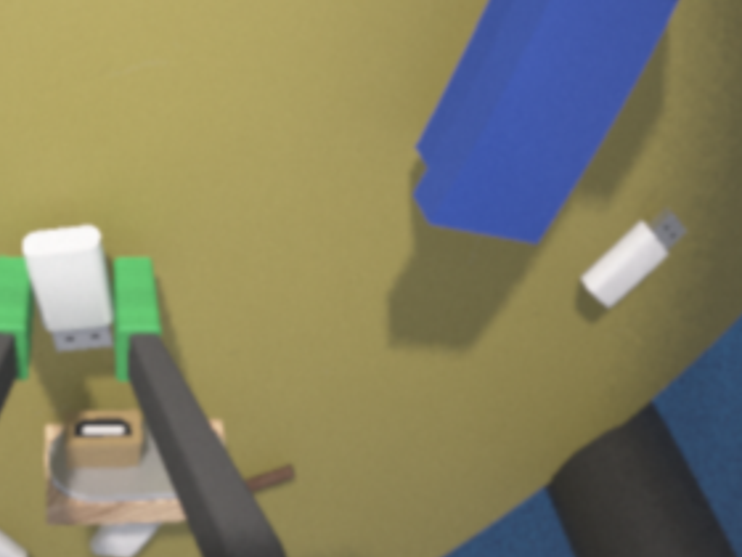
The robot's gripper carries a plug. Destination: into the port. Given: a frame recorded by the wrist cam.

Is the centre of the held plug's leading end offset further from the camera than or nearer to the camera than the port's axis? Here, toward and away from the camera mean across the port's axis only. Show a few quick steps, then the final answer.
Tip at (84, 342), port at (103, 427)
Gap along the axis ≈ 34.3 mm
Pushed straight in, it lands at (83, 422)
Its miss has a component of 4.9 px further from the camera
Scale that way ≈ 2.81 px/mm
Offset = 4.9 / 2.81 = 1.7 mm
Answer: further
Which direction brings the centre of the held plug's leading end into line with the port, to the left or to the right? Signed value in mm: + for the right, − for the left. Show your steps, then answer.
Tip at (84, 342), port at (103, 427)
Gap along the axis ≈ 34.3 mm
Pushed straight in, it lands at (83, 422)
Its miss has a component of 19.5 px to the left
Scale that way ≈ 3.55 px/mm
Offset = 19.5 / 3.55 = 5.5 mm
Answer: 5.5
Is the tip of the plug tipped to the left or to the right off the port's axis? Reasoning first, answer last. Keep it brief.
Tip at (84, 342)
30 mm back along its center line: (64, 255)
If it were straight, that would be at (86, 254)
The difference has a component of 22.0 px to the left
At about 4.4 px/mm, that's 22.0 / 4.4 = 5.0 mm
Its tail end leans asin(5.0 / 30) = 10° that way, so its tip points to the right
Answer: right
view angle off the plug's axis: 43°
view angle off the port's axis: 36°
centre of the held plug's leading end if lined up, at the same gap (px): (106, 348)
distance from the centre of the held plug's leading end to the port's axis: 5.8 mm
